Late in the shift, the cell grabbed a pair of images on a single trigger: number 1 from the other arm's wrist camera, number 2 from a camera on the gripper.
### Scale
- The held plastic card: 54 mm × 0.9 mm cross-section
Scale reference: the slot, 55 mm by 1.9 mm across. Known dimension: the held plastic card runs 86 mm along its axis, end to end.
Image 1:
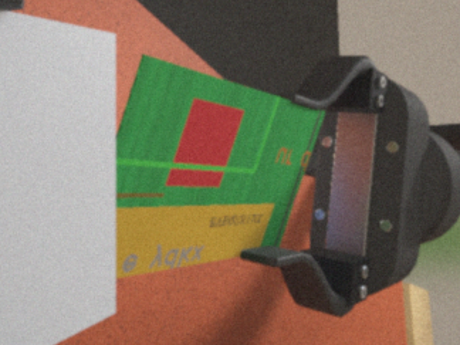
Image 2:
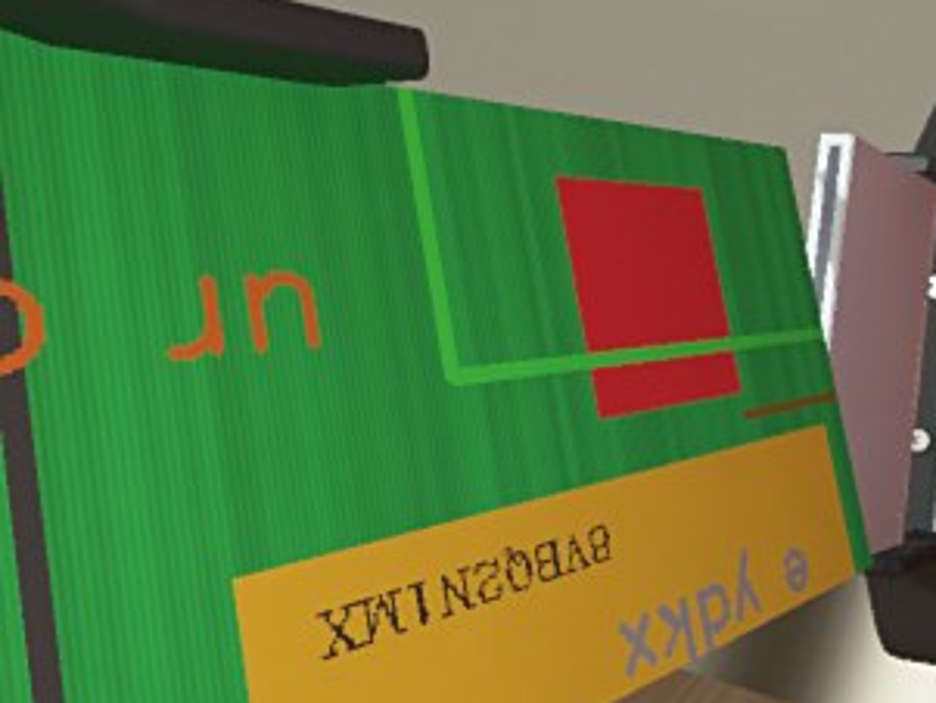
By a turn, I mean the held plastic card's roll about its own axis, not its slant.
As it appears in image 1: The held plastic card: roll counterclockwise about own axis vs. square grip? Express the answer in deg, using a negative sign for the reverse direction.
-14.6
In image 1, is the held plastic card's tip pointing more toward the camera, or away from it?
Toward
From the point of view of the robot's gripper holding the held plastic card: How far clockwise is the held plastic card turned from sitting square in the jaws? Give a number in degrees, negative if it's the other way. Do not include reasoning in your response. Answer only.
-14.6
